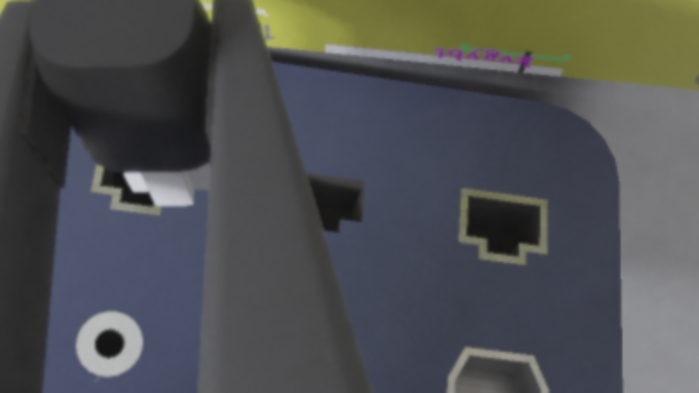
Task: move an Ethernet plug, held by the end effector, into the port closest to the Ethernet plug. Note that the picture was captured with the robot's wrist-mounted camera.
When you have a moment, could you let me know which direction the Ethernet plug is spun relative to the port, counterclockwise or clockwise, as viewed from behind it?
Counterclockwise
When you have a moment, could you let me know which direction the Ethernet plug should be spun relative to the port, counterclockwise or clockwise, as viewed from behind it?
Clockwise
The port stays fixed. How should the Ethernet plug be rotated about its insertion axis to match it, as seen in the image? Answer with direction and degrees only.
clockwise 6 degrees
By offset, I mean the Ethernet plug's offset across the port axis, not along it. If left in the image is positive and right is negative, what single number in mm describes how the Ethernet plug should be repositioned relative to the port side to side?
+4.9 mm
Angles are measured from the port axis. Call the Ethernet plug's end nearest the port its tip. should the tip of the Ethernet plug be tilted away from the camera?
yes
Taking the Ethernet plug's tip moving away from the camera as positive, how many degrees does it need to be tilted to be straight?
2°
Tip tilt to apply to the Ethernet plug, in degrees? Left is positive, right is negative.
+9°
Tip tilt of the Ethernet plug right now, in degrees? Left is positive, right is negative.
-9°
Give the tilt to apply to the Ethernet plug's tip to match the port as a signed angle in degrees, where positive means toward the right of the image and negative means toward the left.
-9°
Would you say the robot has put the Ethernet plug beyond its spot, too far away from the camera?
No
